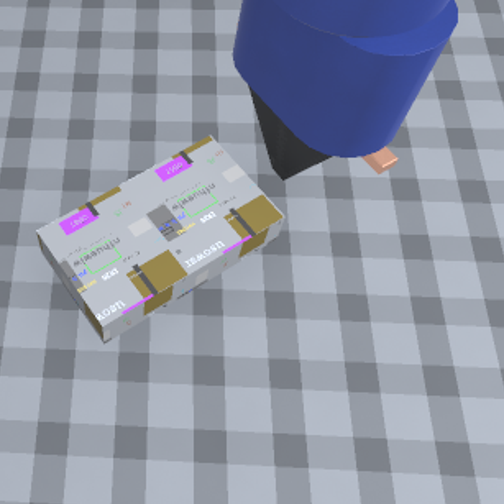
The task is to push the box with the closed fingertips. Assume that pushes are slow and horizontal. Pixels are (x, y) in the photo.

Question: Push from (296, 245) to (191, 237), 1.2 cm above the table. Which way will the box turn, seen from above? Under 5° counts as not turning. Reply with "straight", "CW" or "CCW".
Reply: CCW
